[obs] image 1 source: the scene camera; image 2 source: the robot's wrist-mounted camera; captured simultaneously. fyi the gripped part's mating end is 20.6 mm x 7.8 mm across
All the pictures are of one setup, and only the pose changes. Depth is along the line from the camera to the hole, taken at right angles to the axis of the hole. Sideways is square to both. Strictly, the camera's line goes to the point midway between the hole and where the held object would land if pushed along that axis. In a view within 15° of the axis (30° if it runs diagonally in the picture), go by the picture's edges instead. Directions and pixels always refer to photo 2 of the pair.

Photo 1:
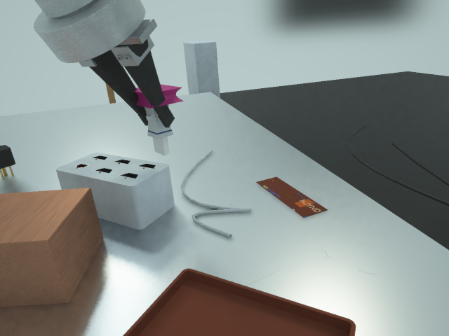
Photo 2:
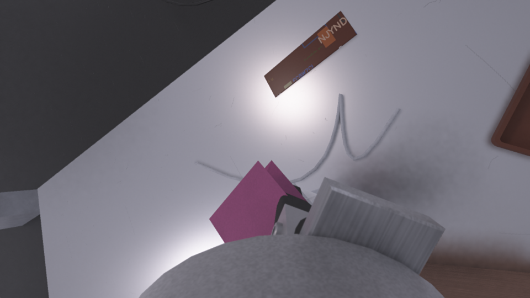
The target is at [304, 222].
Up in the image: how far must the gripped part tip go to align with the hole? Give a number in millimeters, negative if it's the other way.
-14.2

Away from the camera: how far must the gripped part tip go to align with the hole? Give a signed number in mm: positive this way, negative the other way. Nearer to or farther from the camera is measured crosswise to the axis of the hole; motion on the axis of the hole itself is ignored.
16.4

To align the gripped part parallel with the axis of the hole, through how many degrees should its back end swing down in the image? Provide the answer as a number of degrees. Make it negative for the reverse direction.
0

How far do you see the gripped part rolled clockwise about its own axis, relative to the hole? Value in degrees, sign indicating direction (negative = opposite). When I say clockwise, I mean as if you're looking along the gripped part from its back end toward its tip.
20

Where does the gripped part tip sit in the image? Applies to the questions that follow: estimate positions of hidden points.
[304, 199]

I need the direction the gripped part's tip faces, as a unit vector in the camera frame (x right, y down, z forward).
[0.52, 0.03, 0.85]

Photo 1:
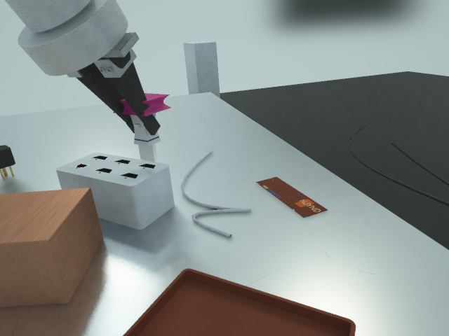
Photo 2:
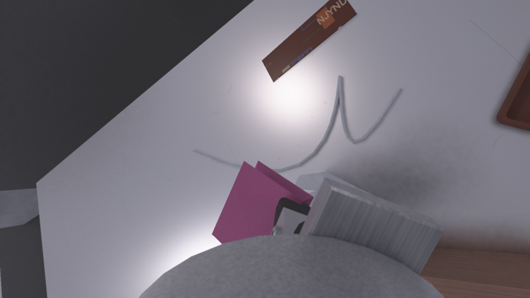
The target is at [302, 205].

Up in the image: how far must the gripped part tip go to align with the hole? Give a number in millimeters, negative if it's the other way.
-2.5

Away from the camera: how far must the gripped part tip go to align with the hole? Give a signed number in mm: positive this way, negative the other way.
8.2

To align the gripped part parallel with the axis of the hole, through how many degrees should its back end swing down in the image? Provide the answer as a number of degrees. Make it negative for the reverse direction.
0

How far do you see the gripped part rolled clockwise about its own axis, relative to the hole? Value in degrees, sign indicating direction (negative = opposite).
4

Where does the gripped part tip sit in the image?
[305, 200]

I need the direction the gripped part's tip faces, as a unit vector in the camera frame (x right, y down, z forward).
[0.53, 0.03, 0.85]

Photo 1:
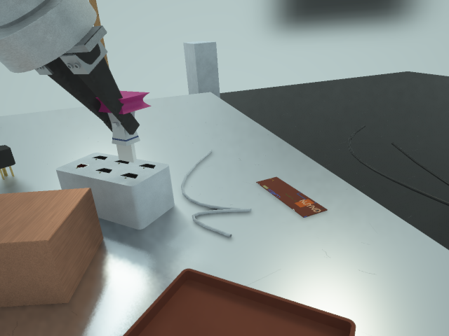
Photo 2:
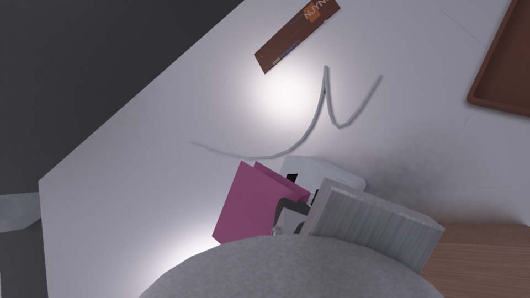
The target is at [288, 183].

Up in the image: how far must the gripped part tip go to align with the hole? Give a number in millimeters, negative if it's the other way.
16.2

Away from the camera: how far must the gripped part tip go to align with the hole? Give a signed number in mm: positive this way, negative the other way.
16.5

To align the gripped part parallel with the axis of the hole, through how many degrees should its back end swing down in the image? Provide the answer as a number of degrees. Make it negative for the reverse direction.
1

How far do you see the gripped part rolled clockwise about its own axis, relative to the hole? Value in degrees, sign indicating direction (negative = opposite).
1

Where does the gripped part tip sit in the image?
[305, 202]

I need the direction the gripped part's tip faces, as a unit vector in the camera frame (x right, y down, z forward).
[0.54, 0.06, 0.84]
